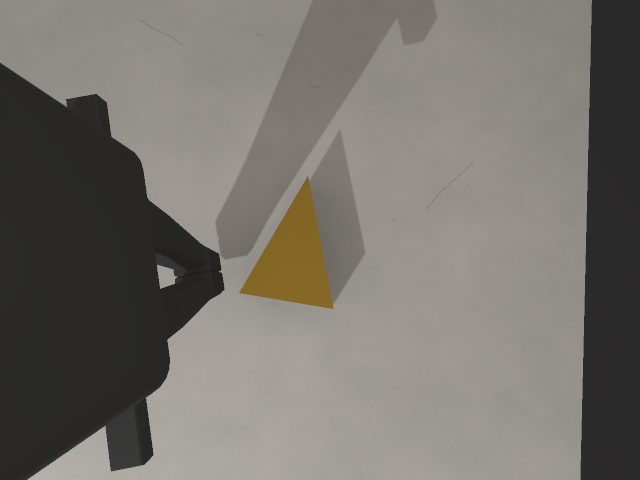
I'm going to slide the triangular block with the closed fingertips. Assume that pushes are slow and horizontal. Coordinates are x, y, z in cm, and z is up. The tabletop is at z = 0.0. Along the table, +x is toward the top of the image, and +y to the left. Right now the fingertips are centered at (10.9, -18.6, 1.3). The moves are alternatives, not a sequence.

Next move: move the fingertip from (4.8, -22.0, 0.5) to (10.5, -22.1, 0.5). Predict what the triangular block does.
It slides, and turns clockwise by about 15° (seen from above).

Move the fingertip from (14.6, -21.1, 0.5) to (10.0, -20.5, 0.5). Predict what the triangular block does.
It slides, and turns counterclockwise by about 15° (seen from above).

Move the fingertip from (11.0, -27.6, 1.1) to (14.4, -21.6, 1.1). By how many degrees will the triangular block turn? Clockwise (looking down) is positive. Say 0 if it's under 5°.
-36

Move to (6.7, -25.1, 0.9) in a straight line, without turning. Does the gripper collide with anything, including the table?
Yes.

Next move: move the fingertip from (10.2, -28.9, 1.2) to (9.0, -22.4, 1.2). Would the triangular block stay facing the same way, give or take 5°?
No.

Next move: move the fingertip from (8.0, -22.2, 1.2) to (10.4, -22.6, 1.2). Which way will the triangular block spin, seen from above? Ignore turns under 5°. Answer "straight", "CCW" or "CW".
straight

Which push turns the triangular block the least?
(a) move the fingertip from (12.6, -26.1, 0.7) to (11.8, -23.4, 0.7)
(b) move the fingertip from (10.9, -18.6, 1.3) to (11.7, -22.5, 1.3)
(a)
